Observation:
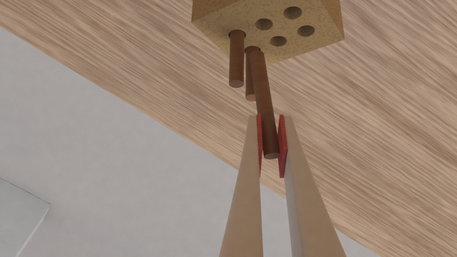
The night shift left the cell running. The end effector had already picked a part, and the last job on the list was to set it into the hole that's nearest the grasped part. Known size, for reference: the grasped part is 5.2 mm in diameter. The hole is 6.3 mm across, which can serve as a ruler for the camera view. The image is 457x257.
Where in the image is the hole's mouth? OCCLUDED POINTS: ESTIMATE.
(263, 24)
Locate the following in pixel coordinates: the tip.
(256, 55)
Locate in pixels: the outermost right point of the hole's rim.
(272, 24)
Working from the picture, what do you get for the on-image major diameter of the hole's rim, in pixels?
18 px
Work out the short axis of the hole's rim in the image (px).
12 px
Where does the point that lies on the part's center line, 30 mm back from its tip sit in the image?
(268, 132)
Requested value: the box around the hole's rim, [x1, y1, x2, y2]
[254, 18, 272, 30]
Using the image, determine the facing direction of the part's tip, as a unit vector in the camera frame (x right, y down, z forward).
[-0.09, -0.89, 0.44]
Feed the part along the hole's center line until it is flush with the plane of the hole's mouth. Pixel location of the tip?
(256, 28)
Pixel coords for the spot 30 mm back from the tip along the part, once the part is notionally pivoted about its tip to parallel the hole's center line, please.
(257, 132)
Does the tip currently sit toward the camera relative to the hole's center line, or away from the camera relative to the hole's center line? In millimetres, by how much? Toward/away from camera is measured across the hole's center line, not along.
Away, 2 mm
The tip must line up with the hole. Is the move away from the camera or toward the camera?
Toward
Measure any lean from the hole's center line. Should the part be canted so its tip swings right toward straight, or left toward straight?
Right
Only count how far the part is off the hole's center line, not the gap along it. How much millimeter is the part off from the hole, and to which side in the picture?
3 mm to the left
